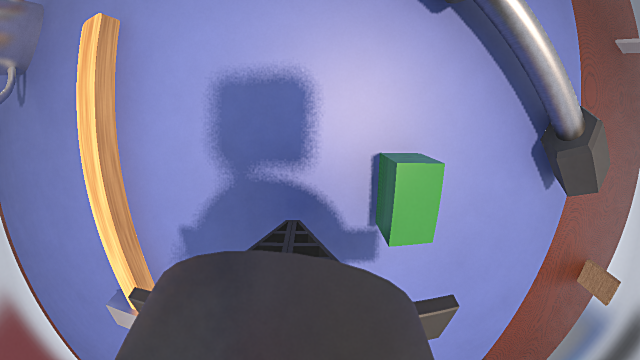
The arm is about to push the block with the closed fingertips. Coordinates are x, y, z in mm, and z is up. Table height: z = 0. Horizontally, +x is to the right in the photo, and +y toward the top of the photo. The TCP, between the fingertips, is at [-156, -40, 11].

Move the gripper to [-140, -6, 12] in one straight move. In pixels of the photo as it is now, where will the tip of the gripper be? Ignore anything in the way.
[327, 161]

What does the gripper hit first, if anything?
Nothing

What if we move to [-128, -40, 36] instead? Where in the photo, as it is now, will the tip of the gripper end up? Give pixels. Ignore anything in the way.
[362, 264]

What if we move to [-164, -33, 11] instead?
[274, 219]
